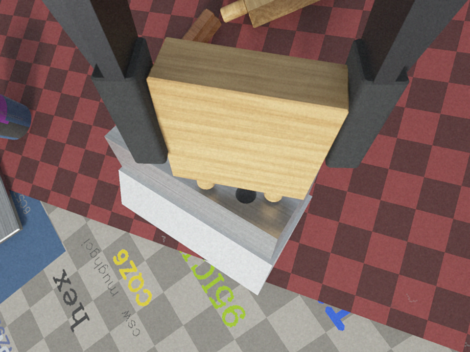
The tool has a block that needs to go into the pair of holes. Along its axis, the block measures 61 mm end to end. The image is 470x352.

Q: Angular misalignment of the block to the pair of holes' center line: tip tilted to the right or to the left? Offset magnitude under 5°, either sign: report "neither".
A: neither

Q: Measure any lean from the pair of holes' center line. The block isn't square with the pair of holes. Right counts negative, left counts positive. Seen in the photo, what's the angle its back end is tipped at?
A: -2°

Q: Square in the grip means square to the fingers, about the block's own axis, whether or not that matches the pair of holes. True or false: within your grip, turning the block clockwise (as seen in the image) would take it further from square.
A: True

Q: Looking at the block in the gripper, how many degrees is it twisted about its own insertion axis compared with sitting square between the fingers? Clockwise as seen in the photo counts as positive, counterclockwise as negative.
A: 9°

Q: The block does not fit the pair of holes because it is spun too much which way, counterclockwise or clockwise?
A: counterclockwise

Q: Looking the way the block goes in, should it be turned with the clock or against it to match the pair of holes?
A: With it

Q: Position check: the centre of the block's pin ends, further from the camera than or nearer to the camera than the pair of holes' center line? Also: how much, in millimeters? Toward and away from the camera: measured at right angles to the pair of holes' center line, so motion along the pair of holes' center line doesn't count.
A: 6.6 mm nearer
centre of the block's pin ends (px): x=239, y=187
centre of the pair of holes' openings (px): x=218, y=178
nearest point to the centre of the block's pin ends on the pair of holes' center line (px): x=218, y=174
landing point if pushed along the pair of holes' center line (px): x=239, y=191
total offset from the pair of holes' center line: 10.8 mm
